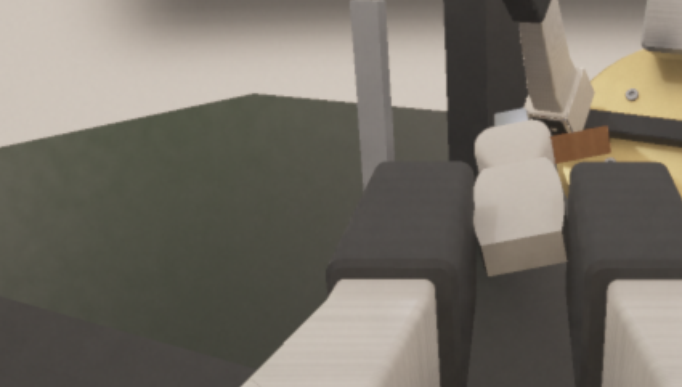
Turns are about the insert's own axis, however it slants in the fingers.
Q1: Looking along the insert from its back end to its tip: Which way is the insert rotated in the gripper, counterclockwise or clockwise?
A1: Counterclockwise
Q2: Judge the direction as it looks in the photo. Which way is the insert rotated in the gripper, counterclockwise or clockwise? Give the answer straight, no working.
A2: Counterclockwise
